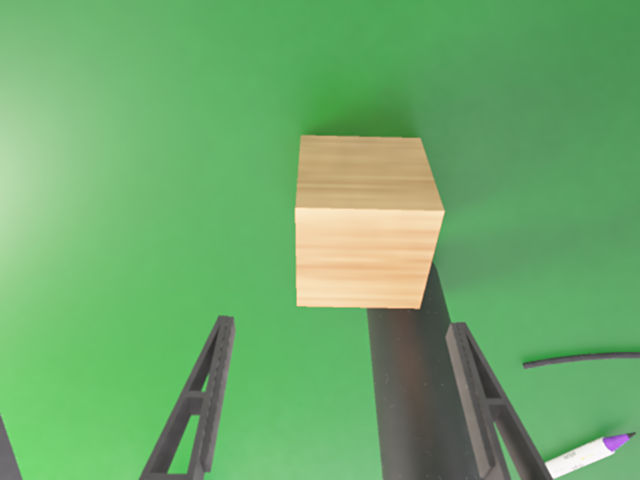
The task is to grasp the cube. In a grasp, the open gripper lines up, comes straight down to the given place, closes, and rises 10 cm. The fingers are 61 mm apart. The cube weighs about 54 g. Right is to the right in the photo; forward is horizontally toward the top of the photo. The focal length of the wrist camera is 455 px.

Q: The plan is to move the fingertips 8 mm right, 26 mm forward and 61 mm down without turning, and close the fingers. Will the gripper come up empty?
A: Yes

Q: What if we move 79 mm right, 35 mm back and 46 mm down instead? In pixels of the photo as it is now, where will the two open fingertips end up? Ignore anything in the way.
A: (454, 288) and (601, 292)

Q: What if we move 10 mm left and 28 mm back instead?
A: (215, 377) and (402, 382)
